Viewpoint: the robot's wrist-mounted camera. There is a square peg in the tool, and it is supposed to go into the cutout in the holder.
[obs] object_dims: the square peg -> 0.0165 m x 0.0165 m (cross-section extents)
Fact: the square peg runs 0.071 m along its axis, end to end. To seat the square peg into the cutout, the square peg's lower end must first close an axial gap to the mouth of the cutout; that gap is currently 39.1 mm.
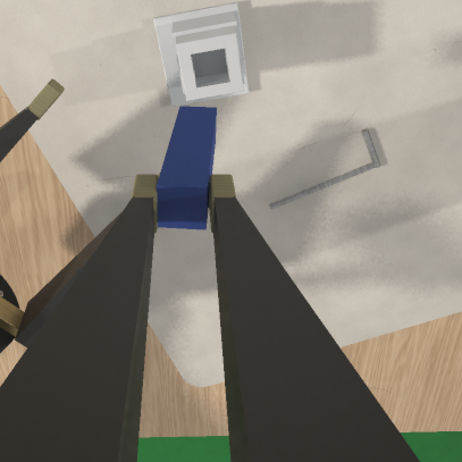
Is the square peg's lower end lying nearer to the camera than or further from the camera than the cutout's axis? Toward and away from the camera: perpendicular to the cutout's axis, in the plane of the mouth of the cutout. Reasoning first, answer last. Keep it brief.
Tip at (198, 123), cutout at (210, 68)
Gap along the axis ≈ 39.1 mm
Pushed straight in, it lands at (195, 95)
Its miss has a component of 24.6 px further from the camera
Scale that way ≈ 1.87 px/mm
Offset = 24.6 / 1.87 = 13.2 mm
=> Further
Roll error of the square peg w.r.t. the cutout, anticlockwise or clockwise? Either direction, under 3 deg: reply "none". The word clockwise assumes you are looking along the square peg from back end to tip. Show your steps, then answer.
Across its tip, its midline runs from (180, 123) to (216, 124)
Matched to the cutout, that would run from (180, 126) to (216, 121)
So it's rolled about 10° clockwise
=> Clockwise
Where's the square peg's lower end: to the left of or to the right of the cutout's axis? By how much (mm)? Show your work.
Tip at (198, 123), cutout at (210, 68)
Gap along the axis ≈ 39.1 mm
Pushed straight in, it lands at (195, 95)
Its miss has a component of 17.8 px to the left
Scale that way ≈ 1.94 px/mm
Offset = 17.8 / 1.94 = 9.2 mm
=> Left, 9.2 mm
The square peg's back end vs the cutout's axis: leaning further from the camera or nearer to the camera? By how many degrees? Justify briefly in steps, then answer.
Tip at (198, 123)
50 mm back along its center line: (187, 177)
If it were straight, that would be at (201, 175)
The difference has a component of 0.2 px further from the camera
At about 2.4 px/mm, that's 0.2 / 2.4 = 0.1 mm
Its back end leans asin(0.1 / 50) = 0° that way
=> 0 deg
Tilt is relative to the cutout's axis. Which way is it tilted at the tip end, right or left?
right
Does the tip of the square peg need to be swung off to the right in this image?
No.
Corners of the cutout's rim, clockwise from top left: (190, 54), (225, 48), (230, 81), (196, 87)
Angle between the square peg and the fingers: 6 deg
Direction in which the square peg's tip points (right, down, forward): [0.10, -0.48, 0.87]
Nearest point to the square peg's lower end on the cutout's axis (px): (215, 93)
